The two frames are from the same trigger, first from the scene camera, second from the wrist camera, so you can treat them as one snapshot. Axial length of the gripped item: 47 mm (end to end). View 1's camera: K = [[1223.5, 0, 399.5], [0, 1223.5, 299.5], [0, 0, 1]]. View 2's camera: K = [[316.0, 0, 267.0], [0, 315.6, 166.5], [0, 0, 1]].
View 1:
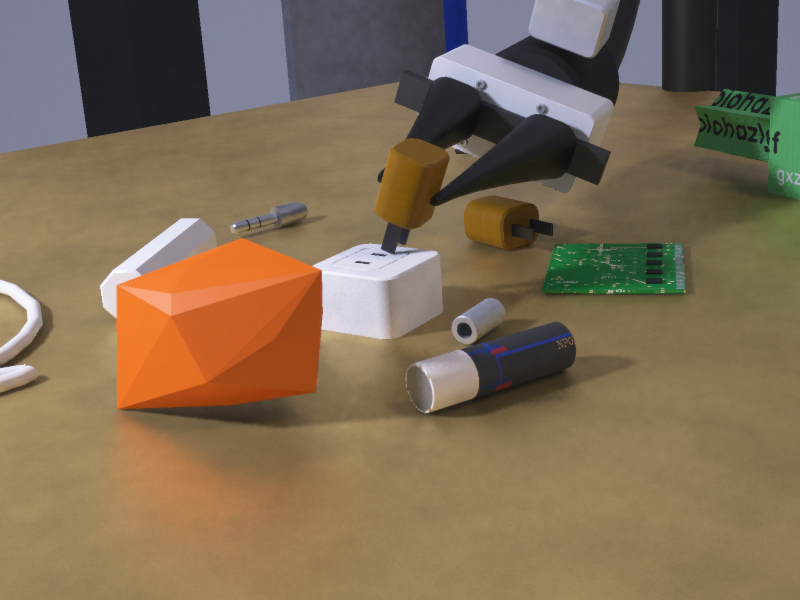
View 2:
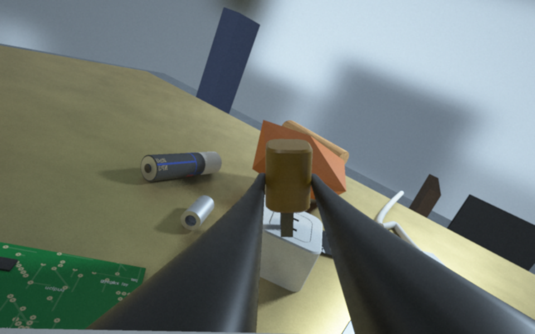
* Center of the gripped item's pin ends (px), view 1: (393, 247)
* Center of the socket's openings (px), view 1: (371, 258)
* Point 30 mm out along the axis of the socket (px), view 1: (366, 191)
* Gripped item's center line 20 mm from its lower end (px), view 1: (404, 207)
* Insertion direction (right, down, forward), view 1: [0.06, 0.95, 0.31]
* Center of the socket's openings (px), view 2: (291, 223)
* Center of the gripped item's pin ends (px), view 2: (286, 230)
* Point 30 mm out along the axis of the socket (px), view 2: (313, 177)
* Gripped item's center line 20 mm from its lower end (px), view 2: (287, 195)
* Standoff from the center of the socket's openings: 1.4 mm
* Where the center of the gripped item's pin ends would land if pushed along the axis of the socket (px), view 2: (285, 233)
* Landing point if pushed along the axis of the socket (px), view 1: (393, 250)

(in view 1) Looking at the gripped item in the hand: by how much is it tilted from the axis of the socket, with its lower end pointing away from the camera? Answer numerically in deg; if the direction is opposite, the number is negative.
+12

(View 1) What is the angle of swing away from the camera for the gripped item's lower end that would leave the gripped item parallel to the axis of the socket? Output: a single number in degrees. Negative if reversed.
-12

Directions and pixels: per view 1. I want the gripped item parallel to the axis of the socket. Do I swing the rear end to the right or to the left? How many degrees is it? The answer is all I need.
18° left

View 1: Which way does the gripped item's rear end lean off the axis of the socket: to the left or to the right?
Right

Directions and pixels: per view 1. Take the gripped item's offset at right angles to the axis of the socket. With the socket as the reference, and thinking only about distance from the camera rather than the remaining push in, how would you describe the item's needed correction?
Closer to the camera

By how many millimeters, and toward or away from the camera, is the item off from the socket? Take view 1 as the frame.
10.7 mm away from the camera.

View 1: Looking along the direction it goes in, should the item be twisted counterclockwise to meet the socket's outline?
No.

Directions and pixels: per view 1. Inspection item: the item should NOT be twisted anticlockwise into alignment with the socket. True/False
True

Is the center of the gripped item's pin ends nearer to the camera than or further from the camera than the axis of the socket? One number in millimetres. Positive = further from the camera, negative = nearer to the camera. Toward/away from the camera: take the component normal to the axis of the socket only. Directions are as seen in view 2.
-14.7

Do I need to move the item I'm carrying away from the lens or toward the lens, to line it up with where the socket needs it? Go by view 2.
I need to move it away from the lens.
